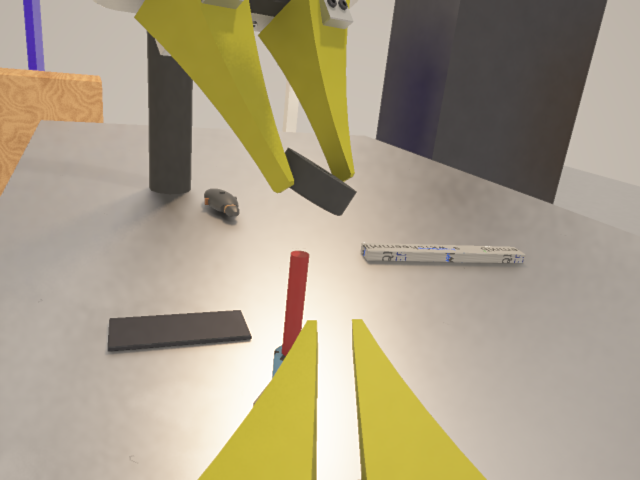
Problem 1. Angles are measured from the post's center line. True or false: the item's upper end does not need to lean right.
true
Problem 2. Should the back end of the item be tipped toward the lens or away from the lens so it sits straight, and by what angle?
Toward the lens, 8°
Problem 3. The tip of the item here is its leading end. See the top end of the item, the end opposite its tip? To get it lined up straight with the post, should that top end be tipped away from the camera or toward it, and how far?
Toward the camera, 8 degrees.
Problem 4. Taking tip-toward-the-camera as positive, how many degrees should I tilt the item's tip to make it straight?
-8 degrees
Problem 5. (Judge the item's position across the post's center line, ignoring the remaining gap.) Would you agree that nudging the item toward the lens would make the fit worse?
No
